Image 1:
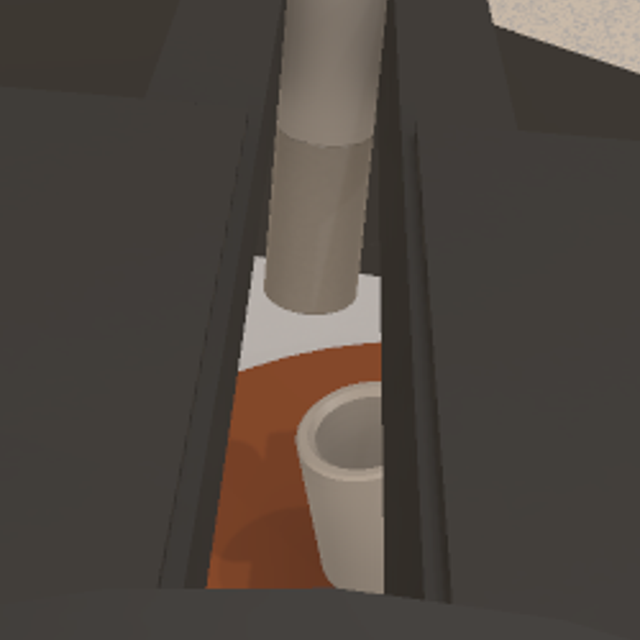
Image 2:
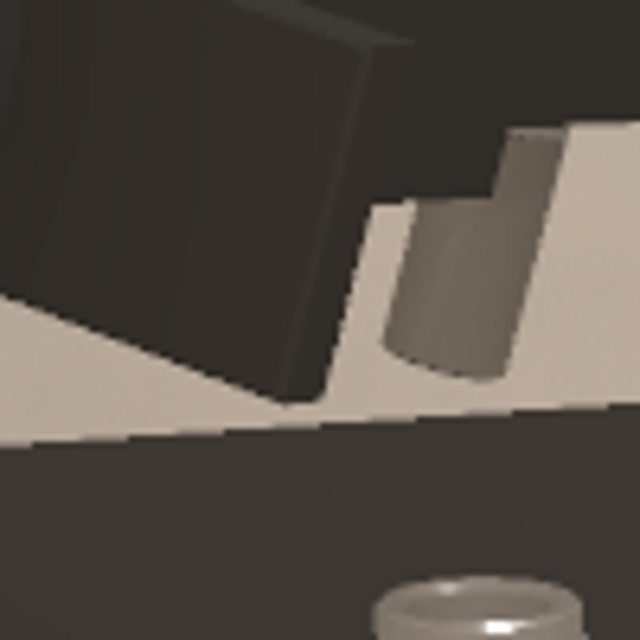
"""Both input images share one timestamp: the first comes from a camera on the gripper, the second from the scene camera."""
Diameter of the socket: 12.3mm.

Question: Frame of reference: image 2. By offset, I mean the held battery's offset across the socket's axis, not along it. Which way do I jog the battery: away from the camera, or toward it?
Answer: toward
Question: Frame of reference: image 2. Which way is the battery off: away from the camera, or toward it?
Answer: away
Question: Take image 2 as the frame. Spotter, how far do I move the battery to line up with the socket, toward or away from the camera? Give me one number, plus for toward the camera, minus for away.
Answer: +2.9 mm
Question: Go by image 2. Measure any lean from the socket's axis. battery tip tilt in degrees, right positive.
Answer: -15.7
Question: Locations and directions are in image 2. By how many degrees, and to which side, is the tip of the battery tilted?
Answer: 15.7° to the left
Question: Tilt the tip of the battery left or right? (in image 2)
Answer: Right
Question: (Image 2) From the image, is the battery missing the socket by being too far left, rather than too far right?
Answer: Yes
